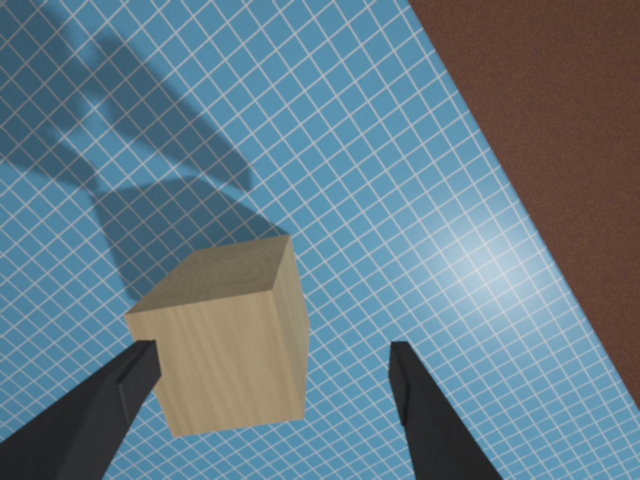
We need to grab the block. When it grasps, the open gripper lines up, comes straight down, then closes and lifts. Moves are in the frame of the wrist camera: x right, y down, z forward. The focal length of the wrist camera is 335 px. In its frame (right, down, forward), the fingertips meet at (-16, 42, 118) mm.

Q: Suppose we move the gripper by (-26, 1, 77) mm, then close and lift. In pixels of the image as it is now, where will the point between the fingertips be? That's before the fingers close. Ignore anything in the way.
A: (247, 313)

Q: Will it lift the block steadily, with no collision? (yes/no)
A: yes
